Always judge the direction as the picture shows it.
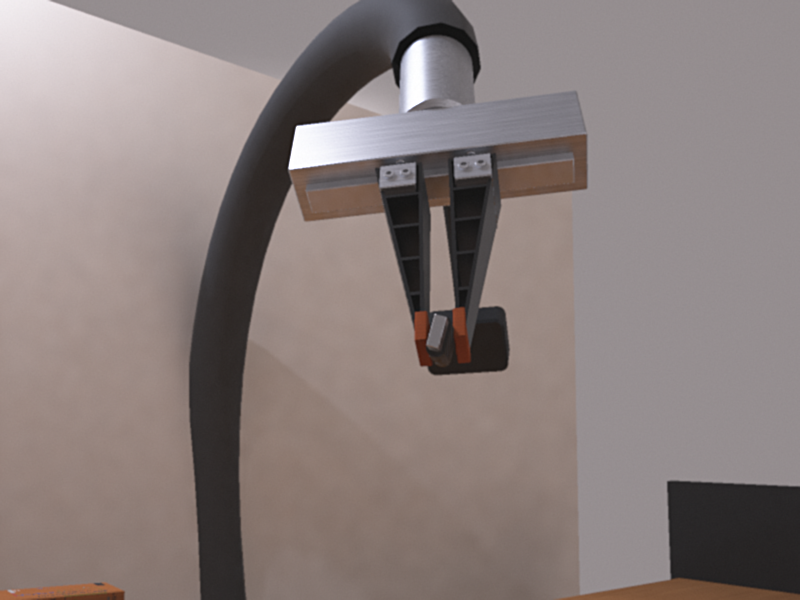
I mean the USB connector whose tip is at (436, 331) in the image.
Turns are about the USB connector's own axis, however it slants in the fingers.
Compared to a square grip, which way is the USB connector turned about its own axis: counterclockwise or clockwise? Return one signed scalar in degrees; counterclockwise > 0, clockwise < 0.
-20
